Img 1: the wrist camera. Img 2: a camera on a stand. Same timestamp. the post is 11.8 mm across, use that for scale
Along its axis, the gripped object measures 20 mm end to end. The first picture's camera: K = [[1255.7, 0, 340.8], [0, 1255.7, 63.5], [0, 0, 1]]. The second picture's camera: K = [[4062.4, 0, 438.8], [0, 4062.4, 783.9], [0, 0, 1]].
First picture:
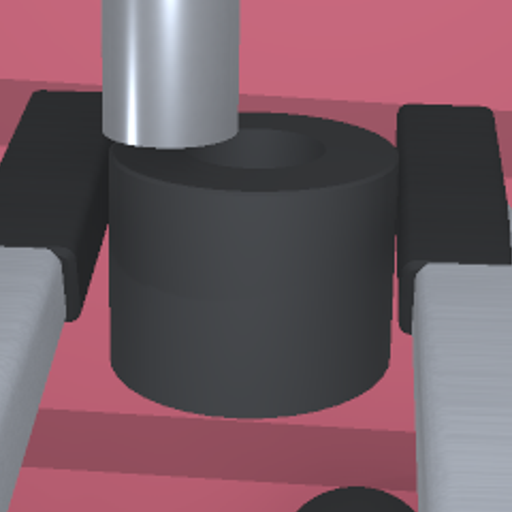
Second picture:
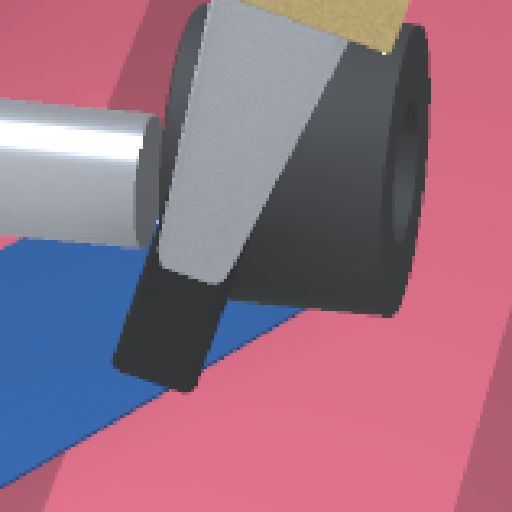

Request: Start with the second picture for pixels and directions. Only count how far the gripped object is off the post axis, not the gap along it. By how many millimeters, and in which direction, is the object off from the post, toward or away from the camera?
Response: 7 mm away from the camera
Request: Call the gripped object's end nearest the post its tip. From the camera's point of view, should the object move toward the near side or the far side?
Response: Toward the near side.
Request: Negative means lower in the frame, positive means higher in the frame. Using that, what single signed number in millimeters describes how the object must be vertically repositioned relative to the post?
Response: -3 mm
